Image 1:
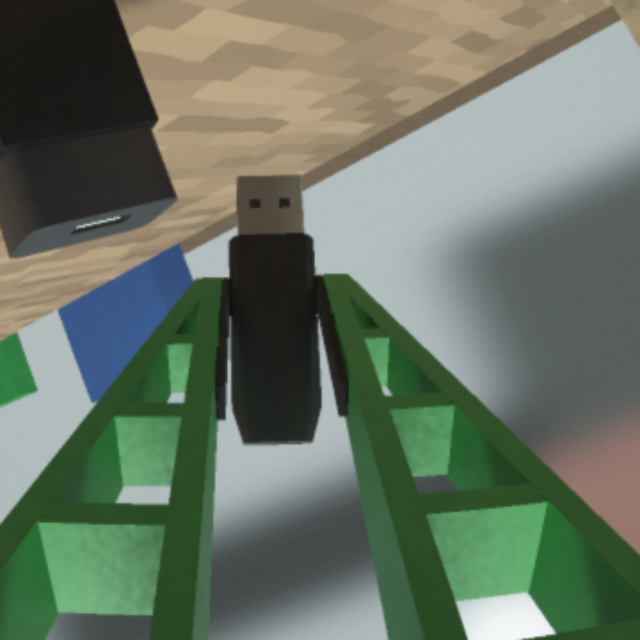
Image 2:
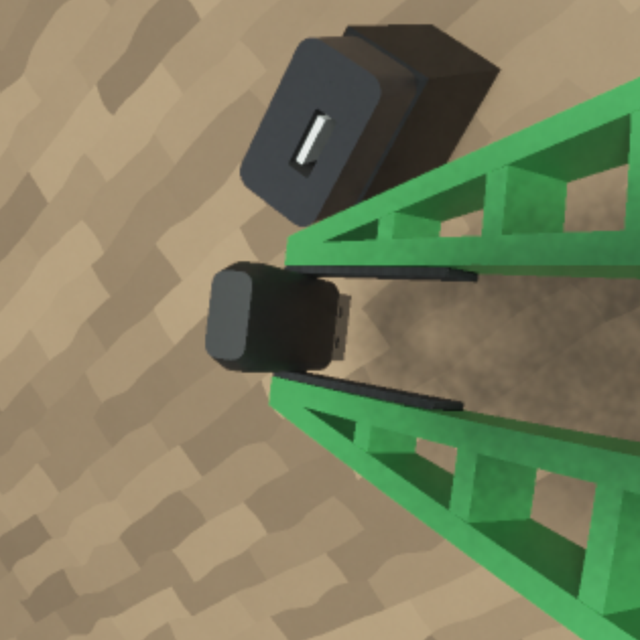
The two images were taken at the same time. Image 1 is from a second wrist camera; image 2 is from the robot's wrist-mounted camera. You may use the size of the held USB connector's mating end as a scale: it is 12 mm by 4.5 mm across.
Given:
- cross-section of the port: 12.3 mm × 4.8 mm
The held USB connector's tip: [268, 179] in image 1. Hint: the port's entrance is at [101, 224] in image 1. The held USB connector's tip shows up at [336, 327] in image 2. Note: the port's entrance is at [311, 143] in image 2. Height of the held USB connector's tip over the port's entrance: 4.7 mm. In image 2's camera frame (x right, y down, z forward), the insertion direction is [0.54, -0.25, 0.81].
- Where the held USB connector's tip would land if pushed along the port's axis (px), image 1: [259, 156]
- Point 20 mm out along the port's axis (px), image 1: [137, 322]
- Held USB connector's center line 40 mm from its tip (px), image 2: [251, 317]
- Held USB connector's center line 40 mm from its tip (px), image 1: [276, 395]
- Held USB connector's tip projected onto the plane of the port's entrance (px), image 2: [348, 319]
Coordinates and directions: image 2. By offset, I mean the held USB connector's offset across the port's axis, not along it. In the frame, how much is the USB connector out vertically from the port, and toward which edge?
32.1 mm, toward the bottom edge
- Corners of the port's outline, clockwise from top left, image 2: [316, 107], [337, 122], [307, 179], [287, 164]
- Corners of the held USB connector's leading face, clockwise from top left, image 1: [235, 175], [301, 173], [300, 183], [236, 185]
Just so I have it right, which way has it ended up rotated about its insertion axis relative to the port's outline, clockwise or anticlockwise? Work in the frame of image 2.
Anticlockwise
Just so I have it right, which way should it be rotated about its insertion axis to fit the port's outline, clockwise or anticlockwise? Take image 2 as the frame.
Clockwise
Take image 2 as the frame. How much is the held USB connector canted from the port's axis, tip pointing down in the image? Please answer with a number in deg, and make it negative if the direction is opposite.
13.6
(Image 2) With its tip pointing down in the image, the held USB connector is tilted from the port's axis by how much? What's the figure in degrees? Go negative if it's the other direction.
13.6
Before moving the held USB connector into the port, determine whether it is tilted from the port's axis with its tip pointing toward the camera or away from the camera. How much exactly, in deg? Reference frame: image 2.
Away, 18.7°
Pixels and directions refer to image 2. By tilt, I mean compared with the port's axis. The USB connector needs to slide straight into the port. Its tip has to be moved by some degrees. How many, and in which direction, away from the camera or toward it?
18.7 degrees, toward the camera.
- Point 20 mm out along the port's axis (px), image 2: [248, 159]
